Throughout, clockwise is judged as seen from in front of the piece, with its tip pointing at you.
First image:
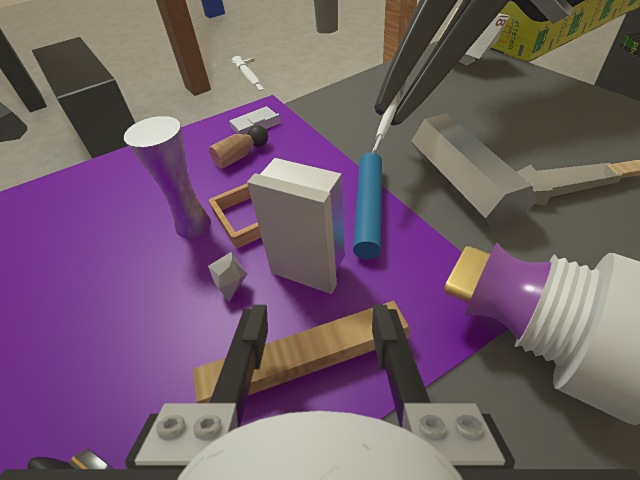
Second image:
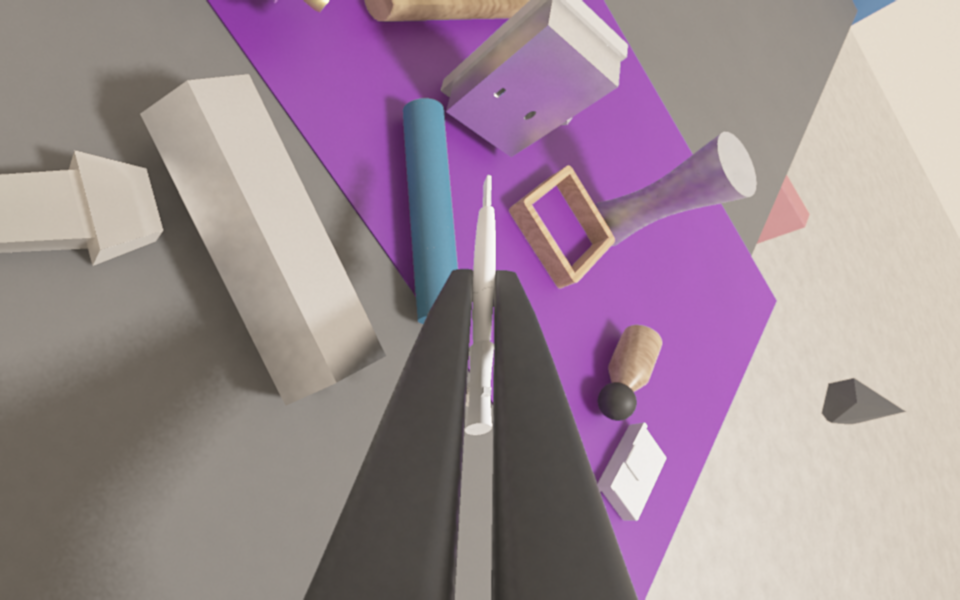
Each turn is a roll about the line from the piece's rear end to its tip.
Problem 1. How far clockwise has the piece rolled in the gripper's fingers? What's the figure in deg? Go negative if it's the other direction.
-16
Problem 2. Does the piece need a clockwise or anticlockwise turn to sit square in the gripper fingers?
clockwise
